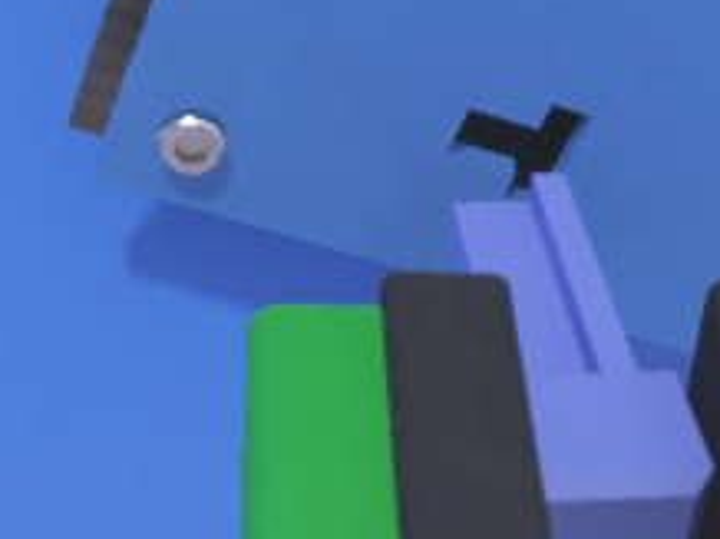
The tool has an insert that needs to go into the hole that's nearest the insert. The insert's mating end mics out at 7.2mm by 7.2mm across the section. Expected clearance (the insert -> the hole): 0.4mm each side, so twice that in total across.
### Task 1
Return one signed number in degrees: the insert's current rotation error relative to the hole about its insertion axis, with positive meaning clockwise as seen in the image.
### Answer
-18
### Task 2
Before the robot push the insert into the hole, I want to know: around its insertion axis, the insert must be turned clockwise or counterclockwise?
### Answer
Clockwise
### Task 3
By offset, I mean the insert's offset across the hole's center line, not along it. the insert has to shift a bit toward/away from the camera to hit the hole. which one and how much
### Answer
toward, 2.5 mm
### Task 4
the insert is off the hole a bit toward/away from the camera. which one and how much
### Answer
away, 2.5 mm
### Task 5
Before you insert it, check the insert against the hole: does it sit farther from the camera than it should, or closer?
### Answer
Farther
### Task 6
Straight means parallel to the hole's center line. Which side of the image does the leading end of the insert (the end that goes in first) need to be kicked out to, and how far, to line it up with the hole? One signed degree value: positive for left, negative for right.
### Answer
-5°
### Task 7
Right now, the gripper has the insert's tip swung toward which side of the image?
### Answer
Left
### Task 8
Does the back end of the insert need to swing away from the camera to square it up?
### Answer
No
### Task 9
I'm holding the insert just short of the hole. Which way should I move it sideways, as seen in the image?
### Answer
Right.
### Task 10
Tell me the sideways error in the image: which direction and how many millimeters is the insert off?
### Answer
Left, 1.4 mm
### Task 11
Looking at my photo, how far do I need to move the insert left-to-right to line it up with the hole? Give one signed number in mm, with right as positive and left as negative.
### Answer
+1.4 mm
